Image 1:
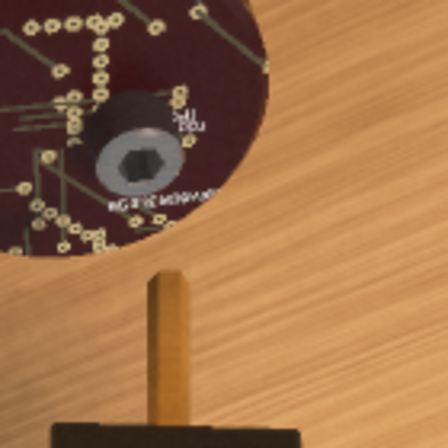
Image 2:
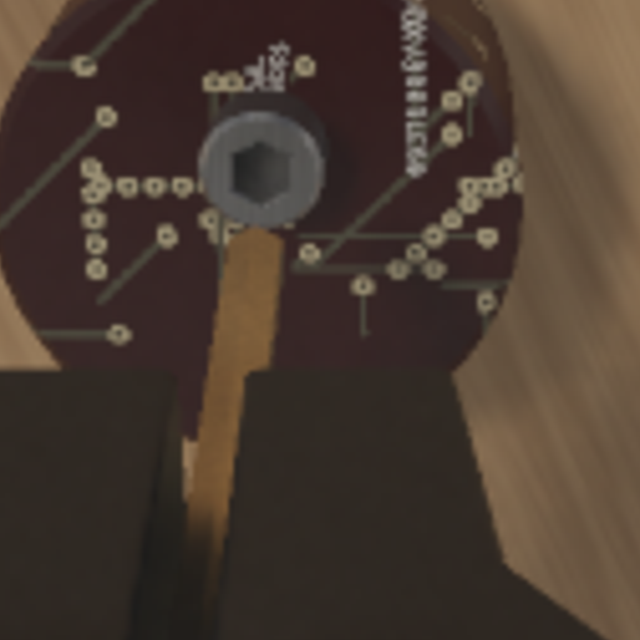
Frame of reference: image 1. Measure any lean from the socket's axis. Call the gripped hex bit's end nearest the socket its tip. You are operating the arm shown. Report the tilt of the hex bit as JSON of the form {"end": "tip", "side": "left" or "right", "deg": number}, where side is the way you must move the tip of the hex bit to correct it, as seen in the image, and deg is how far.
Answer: {"end": "tip", "side": "left", "deg": 11}

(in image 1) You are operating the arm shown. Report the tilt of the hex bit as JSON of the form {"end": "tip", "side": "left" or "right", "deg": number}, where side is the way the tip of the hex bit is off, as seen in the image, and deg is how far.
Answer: {"end": "tip", "side": "right", "deg": 11}

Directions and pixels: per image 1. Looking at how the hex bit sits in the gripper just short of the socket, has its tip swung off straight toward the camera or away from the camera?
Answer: Its tip has swung 2° away from the camera.

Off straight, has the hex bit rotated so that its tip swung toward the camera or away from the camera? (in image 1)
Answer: Away from the camera

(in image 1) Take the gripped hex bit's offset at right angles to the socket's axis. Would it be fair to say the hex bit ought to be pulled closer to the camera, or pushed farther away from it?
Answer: pulled

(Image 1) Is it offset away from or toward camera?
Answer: Away

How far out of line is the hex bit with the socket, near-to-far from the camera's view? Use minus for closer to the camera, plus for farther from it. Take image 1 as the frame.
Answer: +0.7 mm
